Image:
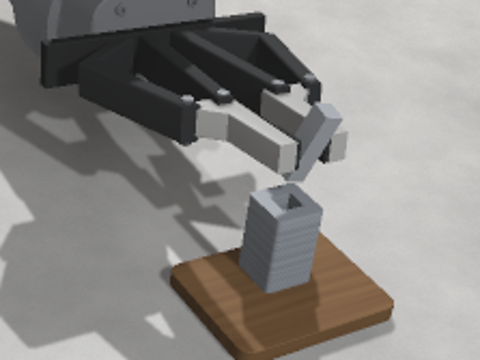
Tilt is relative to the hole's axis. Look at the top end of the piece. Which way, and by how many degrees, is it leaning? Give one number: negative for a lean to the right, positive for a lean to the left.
-19°

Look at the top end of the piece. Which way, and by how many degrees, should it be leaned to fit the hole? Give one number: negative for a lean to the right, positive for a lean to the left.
+19°

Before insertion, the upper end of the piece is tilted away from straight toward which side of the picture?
Right
